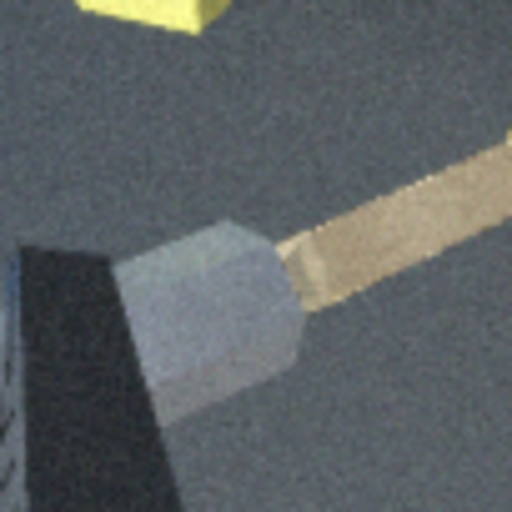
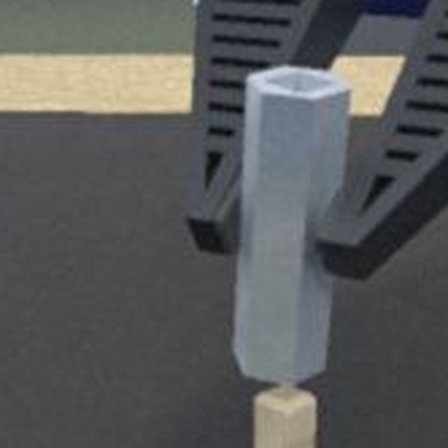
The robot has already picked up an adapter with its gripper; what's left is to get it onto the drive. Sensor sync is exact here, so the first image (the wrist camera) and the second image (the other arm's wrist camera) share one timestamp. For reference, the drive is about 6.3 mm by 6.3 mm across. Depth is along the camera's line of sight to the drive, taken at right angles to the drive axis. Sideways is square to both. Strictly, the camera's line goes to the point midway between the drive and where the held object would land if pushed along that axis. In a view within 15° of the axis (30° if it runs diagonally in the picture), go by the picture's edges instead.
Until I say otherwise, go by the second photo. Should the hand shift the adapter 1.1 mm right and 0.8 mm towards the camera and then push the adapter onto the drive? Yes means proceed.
No. Tilt the adapter's rear end 3 deg left and 4 deg away from the camera, pivoting on its leading end. Then make that move, and guide it straight on.
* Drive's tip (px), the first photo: (294, 278)
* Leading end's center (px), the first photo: (262, 291)
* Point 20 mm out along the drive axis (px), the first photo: (105, 366)
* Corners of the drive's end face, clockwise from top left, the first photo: (266, 257), (296, 242), (324, 299), (292, 312)
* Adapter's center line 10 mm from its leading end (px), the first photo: (162, 334)
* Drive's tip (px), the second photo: (285, 392)
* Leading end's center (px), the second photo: (278, 362)
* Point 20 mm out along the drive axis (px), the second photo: (288, 260)
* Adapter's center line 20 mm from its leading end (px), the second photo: (288, 231)
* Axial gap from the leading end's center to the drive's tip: 4.4 mm
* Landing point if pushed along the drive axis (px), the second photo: (277, 390)
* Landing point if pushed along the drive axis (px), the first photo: (302, 273)
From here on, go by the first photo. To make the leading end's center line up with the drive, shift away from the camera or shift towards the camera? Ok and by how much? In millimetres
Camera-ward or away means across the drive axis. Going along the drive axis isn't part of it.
1.4 mm away
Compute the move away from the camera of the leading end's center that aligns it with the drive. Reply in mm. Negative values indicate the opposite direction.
1.4
